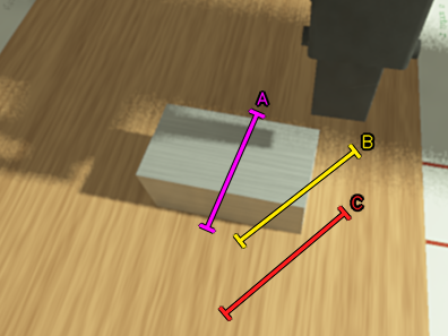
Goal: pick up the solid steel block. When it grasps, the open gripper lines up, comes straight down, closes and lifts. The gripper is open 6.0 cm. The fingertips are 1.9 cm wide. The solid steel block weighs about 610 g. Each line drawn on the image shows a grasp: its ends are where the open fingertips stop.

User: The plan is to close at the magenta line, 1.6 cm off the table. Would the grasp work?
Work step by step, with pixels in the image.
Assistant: Open fingertips: (207, 228) and (257, 113)
Way in: clear.
The fingers overlap it by 1.6 cm from their tips.
Width at the pads: 3.6 cm
Once gripped, the pads press on it about 5° from head-on.
Weight: about 610 g
Center of mass: (234, 169), 0.1 cm horizontally from the middle of where it's gripped
The pads can hold that.
Answer: Yes
